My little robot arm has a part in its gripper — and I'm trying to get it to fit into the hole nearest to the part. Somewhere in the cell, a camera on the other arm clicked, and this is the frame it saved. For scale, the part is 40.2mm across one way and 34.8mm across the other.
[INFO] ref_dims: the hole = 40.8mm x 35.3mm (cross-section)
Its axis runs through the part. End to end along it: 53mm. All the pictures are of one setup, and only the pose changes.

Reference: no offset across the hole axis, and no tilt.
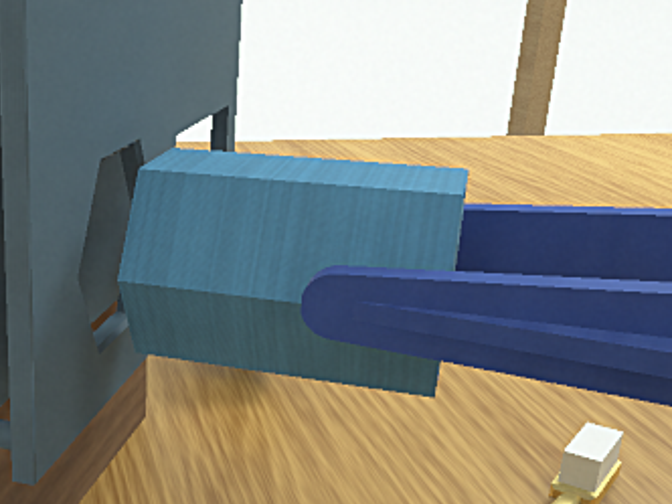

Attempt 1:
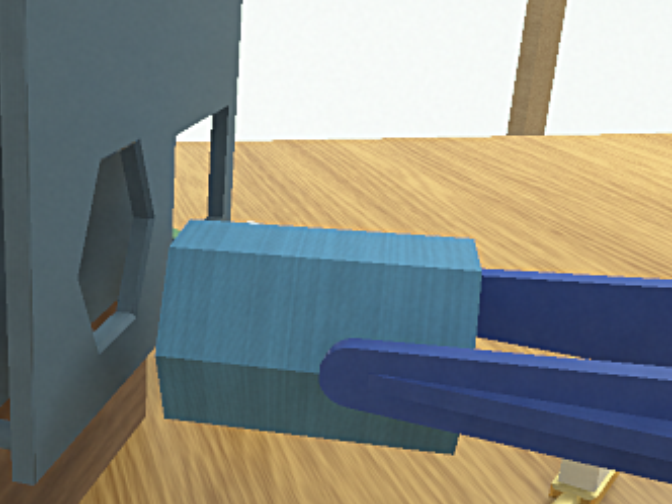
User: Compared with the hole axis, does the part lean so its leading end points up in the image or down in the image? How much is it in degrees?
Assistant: down, 2.0°
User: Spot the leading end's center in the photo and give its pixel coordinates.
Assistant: [177, 317]
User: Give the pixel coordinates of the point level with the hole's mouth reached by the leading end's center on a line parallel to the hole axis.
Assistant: [126, 310]
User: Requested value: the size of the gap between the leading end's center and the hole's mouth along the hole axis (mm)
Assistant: 10.6 mm

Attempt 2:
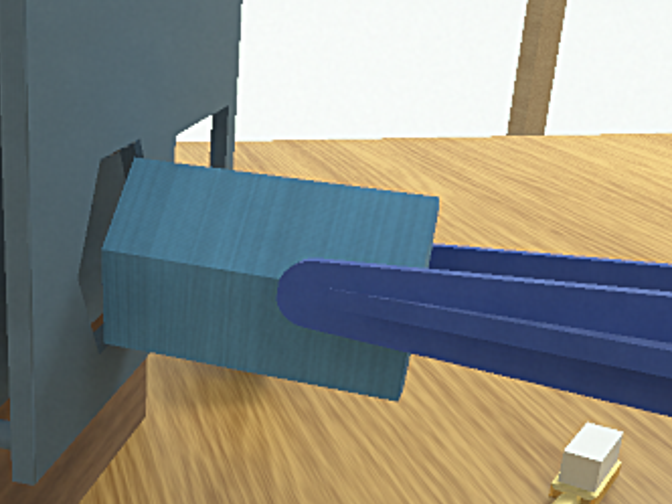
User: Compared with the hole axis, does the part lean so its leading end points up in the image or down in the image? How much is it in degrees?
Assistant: up, 2.8°
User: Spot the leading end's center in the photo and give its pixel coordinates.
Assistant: [135, 252]
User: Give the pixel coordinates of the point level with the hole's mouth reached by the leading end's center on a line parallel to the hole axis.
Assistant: [125, 251]
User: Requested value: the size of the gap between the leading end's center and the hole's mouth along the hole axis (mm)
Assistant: 2.1 mm

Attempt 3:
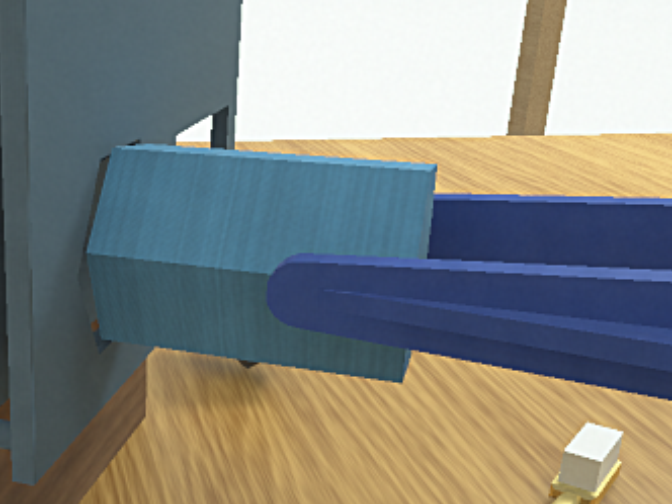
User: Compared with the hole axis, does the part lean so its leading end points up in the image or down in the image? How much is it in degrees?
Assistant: 0.0°
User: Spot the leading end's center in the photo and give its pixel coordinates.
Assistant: [125, 239]
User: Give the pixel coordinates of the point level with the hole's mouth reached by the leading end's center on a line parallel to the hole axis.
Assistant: [116, 238]
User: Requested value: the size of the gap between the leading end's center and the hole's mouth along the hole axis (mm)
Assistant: 1.7 mm

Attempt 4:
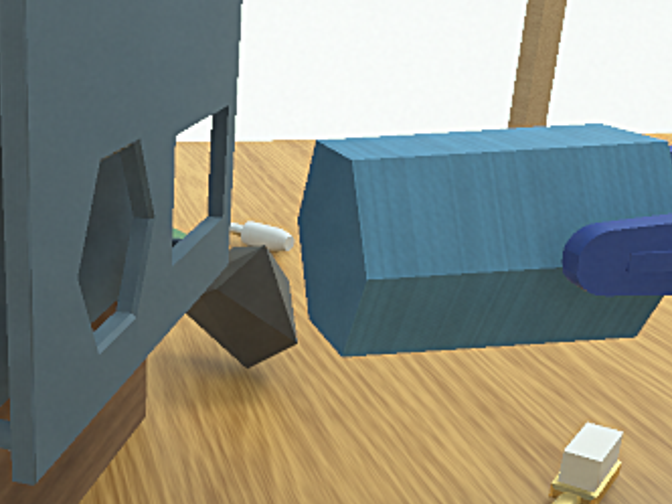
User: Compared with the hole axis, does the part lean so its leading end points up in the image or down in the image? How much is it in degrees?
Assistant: down, 9.6°
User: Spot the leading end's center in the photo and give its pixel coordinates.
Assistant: [328, 246]
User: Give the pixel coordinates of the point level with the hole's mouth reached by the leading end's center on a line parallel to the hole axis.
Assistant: [124, 225]
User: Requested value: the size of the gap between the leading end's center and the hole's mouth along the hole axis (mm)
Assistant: 38.7 mm

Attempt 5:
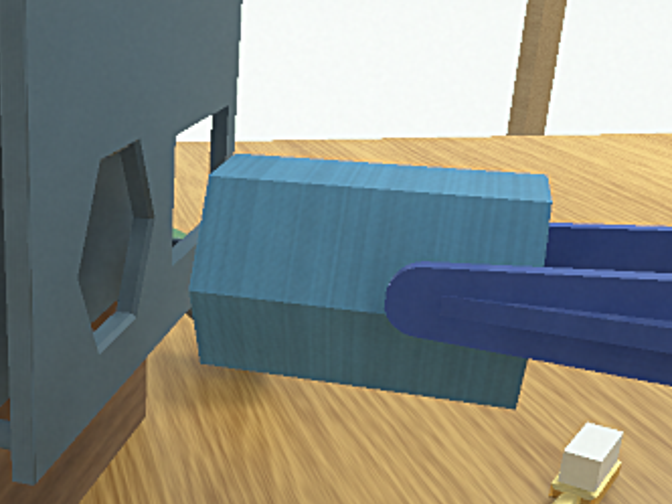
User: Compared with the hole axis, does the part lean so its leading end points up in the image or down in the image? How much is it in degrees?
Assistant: down, 0.2°
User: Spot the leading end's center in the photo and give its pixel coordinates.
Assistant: [218, 257]
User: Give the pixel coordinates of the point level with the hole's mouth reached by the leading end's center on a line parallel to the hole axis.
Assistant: [119, 246]
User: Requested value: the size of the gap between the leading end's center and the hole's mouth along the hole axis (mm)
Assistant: 19.4 mm

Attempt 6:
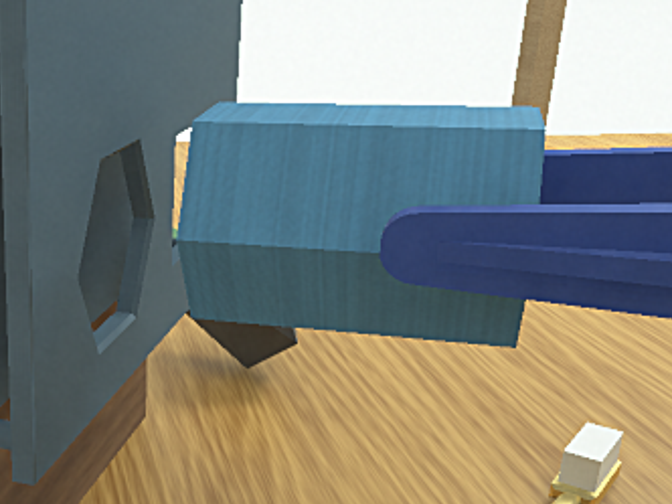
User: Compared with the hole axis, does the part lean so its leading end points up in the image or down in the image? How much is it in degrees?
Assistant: down, 2.3°
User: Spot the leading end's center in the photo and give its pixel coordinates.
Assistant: [205, 208]
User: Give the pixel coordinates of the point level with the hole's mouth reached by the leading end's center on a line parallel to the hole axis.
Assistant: [116, 200]
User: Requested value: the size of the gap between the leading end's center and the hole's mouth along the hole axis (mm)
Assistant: 17.1 mm

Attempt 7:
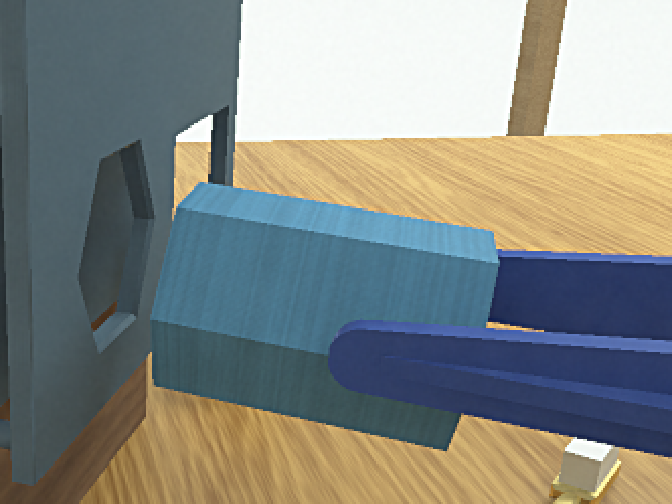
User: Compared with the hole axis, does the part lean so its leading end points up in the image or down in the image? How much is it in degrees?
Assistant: up, 4.2°
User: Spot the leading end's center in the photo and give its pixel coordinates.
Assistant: [176, 282]
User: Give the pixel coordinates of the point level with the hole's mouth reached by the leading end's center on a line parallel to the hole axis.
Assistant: [119, 275]
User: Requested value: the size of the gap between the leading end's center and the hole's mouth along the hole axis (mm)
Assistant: 11.6 mm
